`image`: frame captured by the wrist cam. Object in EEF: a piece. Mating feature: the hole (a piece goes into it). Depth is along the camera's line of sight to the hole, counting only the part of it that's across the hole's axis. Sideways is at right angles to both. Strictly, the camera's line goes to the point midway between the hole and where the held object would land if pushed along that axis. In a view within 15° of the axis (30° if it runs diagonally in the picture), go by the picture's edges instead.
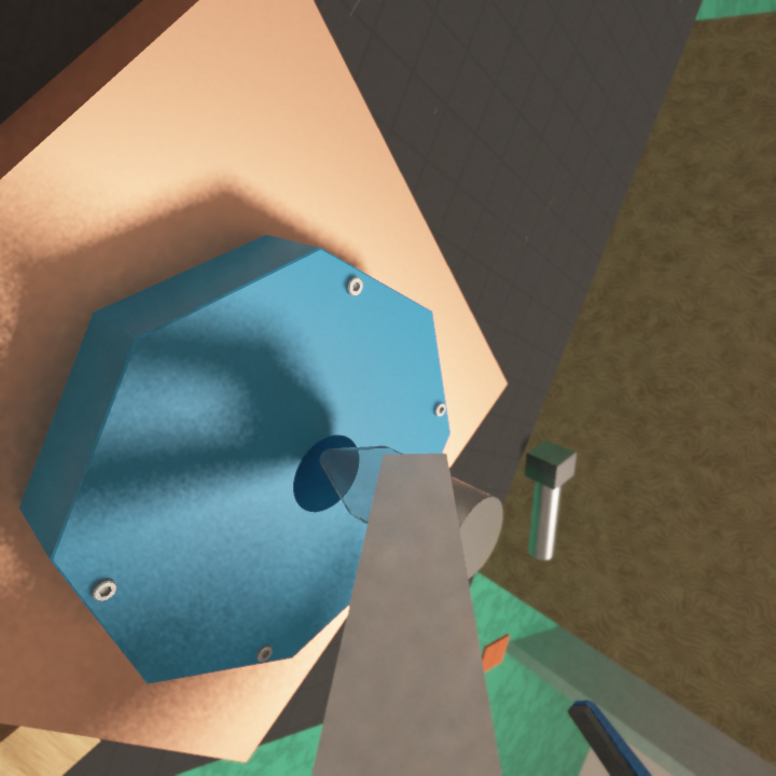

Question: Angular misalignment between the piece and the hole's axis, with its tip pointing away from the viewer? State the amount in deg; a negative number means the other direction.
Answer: -2
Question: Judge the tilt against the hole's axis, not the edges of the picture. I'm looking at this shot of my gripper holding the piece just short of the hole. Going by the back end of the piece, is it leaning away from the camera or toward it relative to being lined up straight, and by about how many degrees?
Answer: Away from the camera, 2°
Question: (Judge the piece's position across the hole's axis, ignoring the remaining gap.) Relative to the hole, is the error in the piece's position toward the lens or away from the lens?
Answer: Toward the lens
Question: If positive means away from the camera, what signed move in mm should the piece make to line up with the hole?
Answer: +4.1 mm
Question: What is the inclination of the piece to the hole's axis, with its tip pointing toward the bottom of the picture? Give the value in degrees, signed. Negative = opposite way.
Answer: 3
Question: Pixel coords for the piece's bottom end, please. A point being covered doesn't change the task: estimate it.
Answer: [326, 457]
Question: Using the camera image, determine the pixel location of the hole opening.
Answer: [327, 473]
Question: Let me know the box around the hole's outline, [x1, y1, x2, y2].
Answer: [293, 435, 359, 512]
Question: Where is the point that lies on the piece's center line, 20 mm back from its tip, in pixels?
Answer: [383, 487]
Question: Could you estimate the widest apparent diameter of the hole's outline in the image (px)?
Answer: 85 px
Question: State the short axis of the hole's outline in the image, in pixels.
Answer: 56 px
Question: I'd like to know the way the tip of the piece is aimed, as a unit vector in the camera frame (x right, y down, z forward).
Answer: [-0.73, -0.28, 0.62]
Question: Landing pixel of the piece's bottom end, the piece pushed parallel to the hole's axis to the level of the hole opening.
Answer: [325, 456]
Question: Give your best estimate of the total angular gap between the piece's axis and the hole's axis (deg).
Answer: 3 degrees
